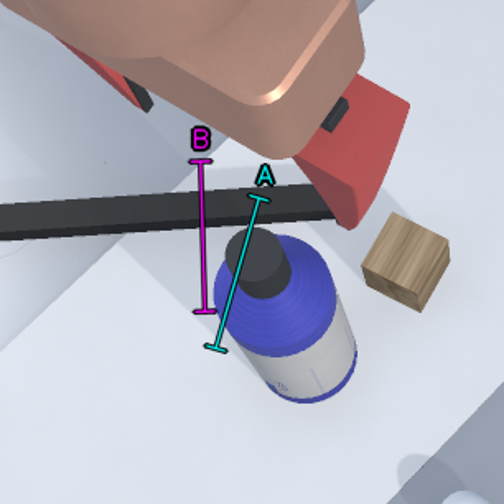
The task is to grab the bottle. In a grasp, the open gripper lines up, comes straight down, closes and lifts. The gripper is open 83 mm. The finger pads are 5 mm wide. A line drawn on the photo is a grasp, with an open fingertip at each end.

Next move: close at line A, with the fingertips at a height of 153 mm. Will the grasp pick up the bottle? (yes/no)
no
